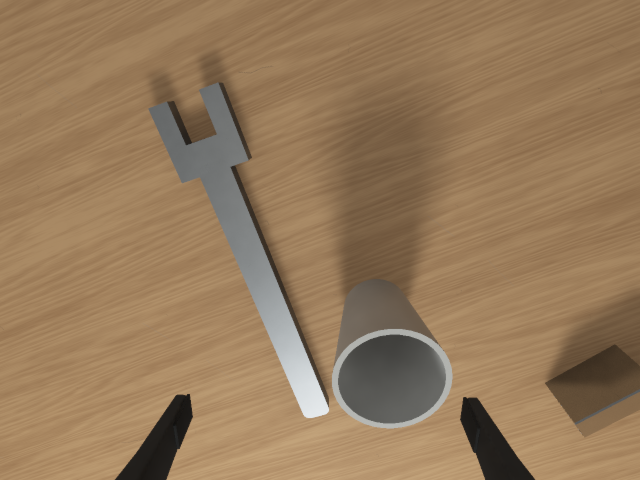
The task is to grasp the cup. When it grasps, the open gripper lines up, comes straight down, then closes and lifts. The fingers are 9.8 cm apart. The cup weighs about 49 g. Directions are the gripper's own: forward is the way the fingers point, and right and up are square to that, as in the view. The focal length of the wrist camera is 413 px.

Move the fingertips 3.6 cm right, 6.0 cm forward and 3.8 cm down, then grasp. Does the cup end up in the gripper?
No.

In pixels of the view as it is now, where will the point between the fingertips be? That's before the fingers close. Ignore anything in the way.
(394, 383)

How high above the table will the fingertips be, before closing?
9.0 cm
